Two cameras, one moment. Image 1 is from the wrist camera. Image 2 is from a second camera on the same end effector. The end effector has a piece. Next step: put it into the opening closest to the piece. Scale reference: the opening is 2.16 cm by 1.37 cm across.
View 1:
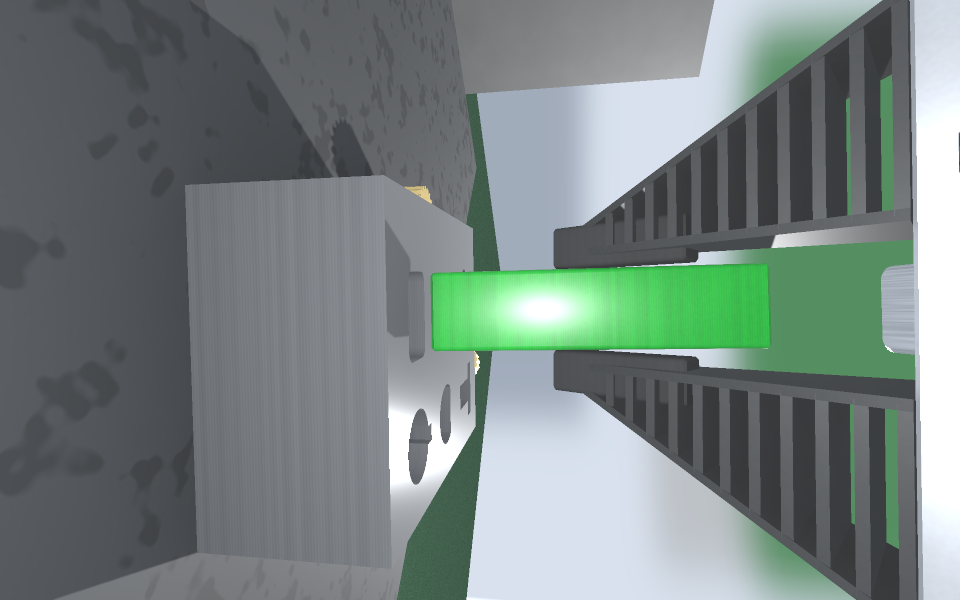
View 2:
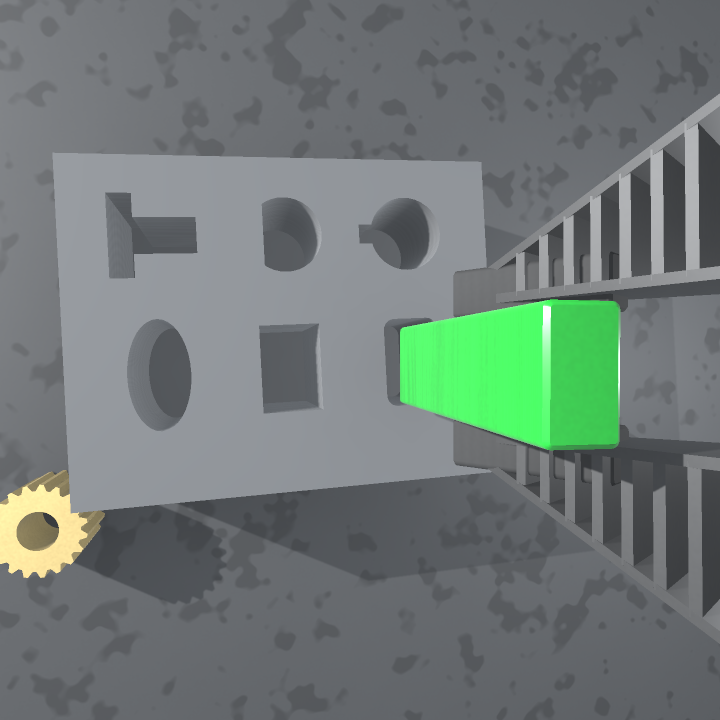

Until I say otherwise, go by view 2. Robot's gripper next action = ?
Tilt the piece's rear end 2 deg away from the viewer, pivoting on its leading end. Roll it 3 deg anticlockwise, as seen from its rear end. Then guide it straight in.
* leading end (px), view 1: (435, 311)
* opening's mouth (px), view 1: (417, 315)
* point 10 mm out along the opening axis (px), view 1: (457, 315)
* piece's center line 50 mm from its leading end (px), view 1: (650, 307)
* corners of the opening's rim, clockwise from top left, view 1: (407, 270), (423, 271), (425, 355), (409, 364)
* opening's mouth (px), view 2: (412, 361)
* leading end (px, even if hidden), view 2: (420, 365)
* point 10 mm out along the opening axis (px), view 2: (424, 361)
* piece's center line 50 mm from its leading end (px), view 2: (504, 370)
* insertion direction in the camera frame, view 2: [-0.21, 0.01, 0.98]
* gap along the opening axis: 5 mm
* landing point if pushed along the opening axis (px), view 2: (414, 365)
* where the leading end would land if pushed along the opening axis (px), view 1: (416, 311)

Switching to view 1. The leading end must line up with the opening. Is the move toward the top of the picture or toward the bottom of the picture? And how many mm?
down, 1 mm

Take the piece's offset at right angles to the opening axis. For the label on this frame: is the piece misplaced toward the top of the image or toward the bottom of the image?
Top
